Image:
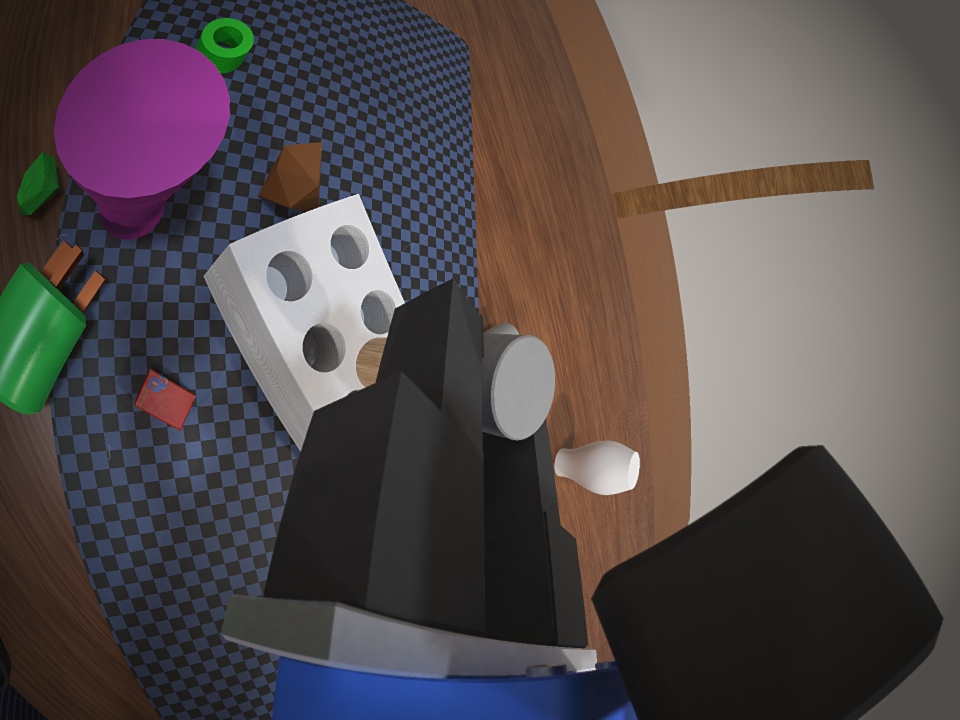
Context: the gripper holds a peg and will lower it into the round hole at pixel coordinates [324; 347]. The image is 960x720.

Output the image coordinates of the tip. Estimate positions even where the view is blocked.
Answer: x=376, y=364

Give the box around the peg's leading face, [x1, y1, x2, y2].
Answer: [358, 342, 394, 385]

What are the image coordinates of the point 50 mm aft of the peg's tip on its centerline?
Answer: x=474, y=380

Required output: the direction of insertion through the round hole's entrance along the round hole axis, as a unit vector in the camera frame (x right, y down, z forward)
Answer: [-0.77, 0.02, 0.64]

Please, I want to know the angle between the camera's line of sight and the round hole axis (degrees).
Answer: 27°

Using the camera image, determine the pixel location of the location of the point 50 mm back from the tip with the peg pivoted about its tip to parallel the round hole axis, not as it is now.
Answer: x=481, y=361

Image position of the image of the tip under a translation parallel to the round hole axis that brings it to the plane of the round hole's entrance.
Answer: x=343, y=365

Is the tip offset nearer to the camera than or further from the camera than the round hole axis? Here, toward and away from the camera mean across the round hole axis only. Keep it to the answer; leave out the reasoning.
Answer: Further

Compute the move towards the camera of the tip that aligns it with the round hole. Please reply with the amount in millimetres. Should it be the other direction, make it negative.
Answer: 8

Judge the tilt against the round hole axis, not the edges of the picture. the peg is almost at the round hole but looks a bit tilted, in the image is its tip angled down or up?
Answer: its tip is angled up.

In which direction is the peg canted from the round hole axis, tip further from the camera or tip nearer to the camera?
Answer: Further

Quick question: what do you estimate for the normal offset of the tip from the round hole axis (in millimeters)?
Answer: 11 mm
